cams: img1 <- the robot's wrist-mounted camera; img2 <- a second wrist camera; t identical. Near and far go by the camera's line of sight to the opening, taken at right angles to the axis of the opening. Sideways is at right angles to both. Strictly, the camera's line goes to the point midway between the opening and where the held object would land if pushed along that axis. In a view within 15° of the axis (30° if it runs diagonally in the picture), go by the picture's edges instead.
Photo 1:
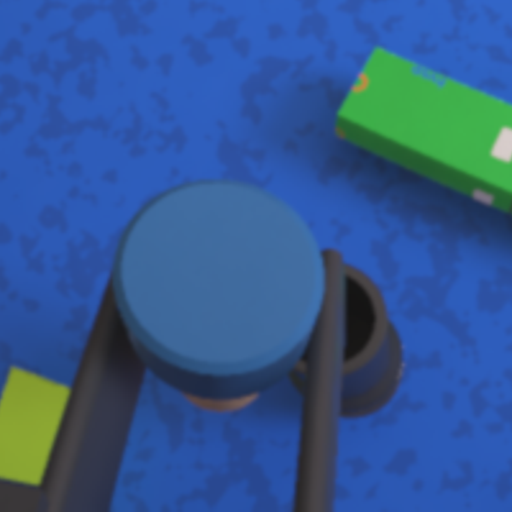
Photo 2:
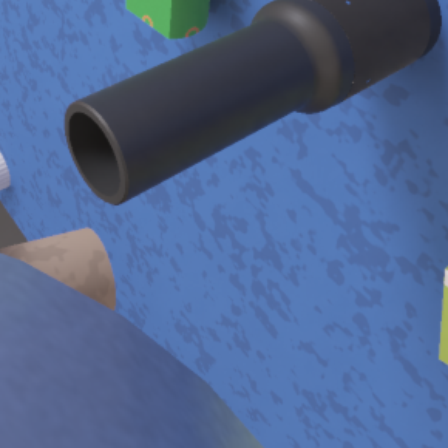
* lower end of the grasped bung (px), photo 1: x=219, y=365
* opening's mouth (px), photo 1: x=325, y=317
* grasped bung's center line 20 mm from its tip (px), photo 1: x=218, y=331
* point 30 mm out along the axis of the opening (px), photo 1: x=307, y=279
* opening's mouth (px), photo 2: x=93, y=154
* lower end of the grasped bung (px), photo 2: x=96, y=271
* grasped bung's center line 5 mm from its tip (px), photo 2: x=66, y=280
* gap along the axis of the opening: 9.4 mm
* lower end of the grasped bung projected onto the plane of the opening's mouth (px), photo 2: x=144, y=243
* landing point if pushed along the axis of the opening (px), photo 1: x=230, y=372
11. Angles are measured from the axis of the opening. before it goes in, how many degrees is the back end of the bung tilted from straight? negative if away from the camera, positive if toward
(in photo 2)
-2°
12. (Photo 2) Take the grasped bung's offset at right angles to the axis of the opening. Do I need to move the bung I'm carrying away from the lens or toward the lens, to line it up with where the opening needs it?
I need to move it away from the lens.
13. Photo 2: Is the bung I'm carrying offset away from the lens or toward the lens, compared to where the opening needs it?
It's offset toward the lens.
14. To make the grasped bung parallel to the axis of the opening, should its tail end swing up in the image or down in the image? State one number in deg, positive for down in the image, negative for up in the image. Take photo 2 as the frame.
12
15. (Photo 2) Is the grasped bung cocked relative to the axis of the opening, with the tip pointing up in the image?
no
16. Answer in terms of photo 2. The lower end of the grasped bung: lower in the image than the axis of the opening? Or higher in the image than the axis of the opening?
lower
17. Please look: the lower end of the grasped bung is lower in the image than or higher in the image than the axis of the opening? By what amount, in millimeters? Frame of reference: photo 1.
9.2 mm lower
